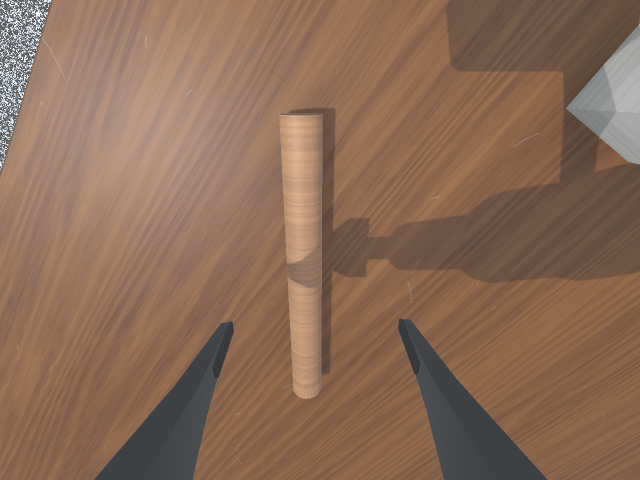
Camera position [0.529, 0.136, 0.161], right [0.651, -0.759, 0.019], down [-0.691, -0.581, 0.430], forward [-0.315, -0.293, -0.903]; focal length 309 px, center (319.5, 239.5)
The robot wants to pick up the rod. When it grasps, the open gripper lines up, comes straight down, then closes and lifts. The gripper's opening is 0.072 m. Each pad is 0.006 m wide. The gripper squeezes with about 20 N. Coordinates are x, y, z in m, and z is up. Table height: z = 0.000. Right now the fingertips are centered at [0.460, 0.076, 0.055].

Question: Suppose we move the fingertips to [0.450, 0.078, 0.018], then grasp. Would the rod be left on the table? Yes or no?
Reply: Yes
